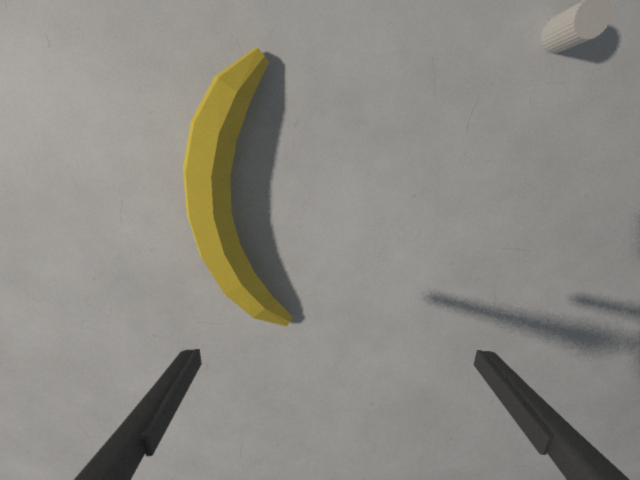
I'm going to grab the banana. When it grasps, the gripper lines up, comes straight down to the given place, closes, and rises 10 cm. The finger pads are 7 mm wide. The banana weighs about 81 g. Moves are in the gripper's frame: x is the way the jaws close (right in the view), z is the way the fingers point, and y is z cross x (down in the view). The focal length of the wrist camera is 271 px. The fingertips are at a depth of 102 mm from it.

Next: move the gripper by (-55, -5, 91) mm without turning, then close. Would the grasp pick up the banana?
No.
